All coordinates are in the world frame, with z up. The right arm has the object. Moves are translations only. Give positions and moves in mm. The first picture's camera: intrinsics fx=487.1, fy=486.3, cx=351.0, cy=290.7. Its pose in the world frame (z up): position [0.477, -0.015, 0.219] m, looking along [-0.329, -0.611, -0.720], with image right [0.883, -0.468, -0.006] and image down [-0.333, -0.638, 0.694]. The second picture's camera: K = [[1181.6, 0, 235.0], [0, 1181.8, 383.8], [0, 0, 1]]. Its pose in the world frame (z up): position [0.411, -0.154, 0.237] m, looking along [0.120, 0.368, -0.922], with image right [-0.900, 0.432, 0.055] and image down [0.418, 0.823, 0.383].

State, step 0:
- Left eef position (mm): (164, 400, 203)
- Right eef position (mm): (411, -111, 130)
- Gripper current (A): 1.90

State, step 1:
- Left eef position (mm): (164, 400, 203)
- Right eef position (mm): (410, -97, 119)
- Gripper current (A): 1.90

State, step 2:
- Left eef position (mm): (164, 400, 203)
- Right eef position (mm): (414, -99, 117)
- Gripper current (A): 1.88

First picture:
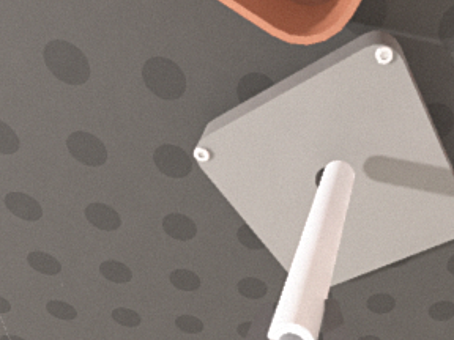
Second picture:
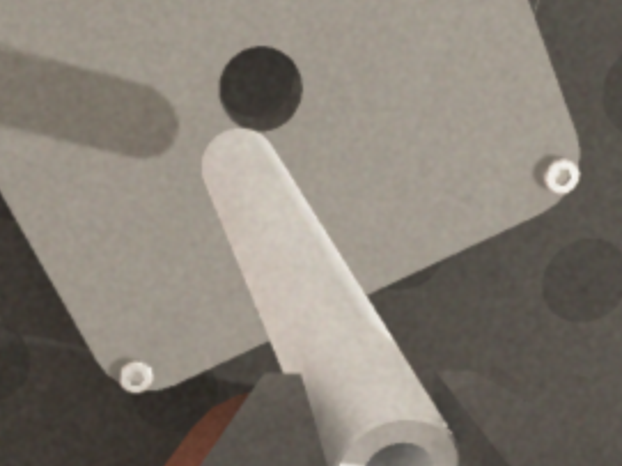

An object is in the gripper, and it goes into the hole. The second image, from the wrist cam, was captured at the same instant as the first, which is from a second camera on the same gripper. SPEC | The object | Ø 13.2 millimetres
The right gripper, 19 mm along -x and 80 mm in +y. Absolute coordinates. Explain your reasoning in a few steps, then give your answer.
Now at (414, -99, 117)
Move by (-19, 80, 0)
x: 414 - 19 = 395
y: -99 + 80 = -19
z: 117 + 0 = 117
=> (395, -19, 117)
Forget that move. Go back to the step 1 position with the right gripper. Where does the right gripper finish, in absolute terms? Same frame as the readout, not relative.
(410, -97, 119)
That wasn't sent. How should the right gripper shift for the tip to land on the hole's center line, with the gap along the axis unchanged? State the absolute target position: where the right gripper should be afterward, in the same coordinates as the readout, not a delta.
(405, -107, 117)
